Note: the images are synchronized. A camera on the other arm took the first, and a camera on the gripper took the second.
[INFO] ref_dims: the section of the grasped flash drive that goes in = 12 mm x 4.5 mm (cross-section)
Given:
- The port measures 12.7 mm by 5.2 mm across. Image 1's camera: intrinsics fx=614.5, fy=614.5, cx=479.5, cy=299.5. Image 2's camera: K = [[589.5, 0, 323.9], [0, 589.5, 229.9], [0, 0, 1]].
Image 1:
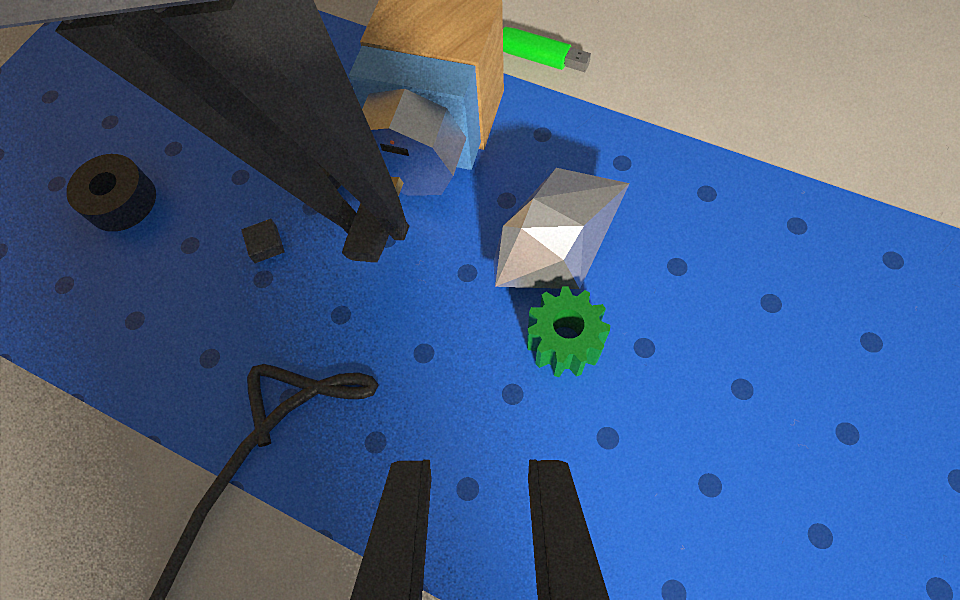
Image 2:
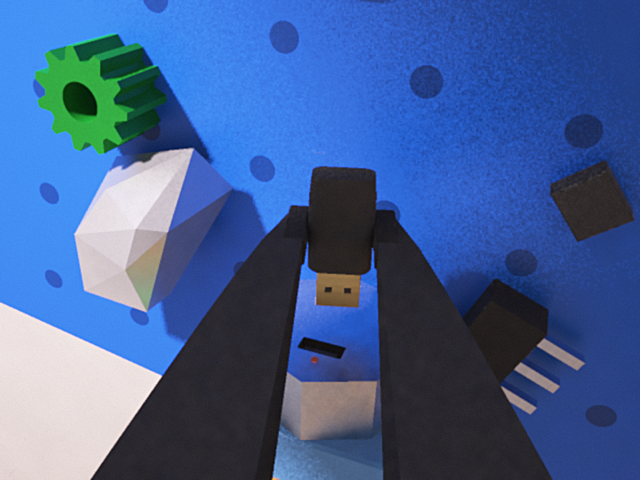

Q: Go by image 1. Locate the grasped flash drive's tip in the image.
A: (390, 179)

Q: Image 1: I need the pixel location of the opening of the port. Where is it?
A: (394, 149)

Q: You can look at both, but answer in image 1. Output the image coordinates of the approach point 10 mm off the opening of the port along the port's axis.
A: (387, 168)

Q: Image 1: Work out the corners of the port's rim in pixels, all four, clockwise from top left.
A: (379, 143), (407, 148), (409, 156), (381, 150)

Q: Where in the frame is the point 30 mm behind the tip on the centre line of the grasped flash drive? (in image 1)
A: (367, 237)

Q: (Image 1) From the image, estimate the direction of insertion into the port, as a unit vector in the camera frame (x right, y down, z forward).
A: [0.27, -0.89, 0.36]

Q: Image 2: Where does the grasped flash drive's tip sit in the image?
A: (337, 302)

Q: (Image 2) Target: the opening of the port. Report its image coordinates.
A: (321, 347)

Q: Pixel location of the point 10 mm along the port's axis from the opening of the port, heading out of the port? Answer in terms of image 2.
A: (322, 318)

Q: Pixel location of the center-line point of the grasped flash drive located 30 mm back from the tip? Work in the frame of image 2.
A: (342, 206)

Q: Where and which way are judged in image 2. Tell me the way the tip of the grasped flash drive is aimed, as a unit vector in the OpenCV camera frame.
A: [-0.03, 0.87, 0.49]

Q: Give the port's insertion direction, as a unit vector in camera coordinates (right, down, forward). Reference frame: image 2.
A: [-0.03, 0.87, 0.49]

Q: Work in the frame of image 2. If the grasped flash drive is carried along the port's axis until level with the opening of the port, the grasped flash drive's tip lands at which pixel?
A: (335, 327)

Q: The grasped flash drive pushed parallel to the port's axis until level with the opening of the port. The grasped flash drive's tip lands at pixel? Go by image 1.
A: (396, 162)

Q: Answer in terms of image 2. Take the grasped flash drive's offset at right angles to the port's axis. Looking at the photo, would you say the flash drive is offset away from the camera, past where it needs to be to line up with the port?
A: Yes

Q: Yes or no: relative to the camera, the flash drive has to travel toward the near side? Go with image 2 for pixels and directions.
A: Yes

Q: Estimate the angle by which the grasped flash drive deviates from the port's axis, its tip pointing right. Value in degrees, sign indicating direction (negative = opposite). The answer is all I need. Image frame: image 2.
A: 0

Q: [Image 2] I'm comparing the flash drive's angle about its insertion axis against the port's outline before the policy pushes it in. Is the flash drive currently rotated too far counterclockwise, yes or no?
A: Yes.

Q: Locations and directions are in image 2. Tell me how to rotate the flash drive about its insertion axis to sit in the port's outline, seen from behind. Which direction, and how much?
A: Clockwise, 17 degrees
